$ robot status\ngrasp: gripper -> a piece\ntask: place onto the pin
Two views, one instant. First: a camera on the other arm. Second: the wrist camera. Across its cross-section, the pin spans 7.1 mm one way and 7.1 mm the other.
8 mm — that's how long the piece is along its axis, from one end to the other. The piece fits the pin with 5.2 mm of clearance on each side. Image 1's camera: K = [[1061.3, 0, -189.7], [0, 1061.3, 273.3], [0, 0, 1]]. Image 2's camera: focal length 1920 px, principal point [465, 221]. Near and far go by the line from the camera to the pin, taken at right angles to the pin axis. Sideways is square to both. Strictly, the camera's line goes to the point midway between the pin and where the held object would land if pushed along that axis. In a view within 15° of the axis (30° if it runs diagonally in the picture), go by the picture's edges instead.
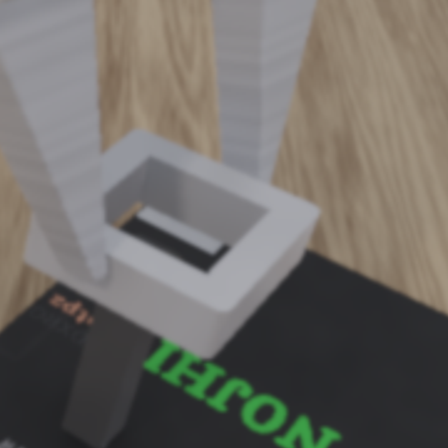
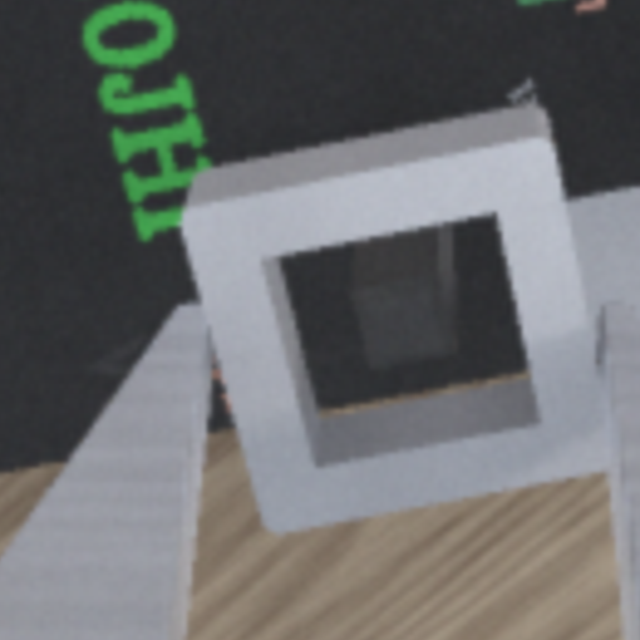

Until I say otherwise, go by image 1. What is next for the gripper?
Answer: It's lined up and straight, so guide it straight on.
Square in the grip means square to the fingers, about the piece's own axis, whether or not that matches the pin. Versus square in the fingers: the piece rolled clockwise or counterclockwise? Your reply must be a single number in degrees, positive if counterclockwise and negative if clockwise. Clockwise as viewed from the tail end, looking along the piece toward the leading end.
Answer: 12
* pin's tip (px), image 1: [147, 250]
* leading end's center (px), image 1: [162, 258]
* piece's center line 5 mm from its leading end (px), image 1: [170, 230]
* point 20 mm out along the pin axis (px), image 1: [184, 128]
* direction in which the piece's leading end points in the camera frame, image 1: [-0.01, 0.75, 0.67]
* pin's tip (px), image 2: [404, 327]
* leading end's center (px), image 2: [403, 299]
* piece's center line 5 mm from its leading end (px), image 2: [403, 325]
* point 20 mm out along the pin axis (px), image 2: [401, 443]
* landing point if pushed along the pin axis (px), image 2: [403, 297]
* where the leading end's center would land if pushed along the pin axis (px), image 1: [161, 260]
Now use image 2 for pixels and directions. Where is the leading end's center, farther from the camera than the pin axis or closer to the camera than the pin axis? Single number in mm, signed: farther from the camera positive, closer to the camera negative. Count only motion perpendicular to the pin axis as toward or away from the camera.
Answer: -3
